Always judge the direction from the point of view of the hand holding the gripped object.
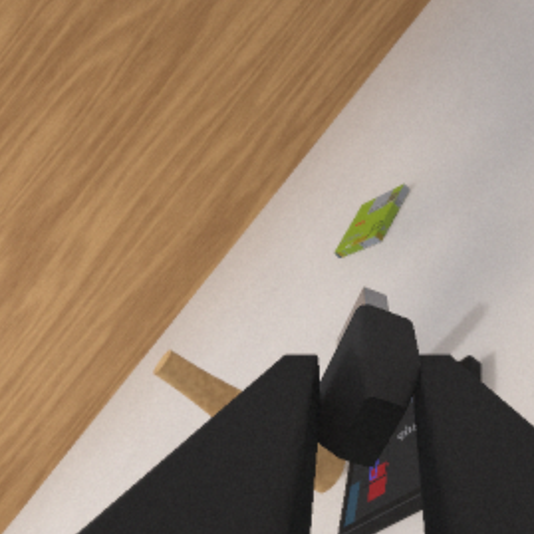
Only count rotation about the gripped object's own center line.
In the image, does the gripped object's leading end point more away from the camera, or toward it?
Away

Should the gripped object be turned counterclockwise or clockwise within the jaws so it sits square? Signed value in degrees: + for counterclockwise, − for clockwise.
24.3
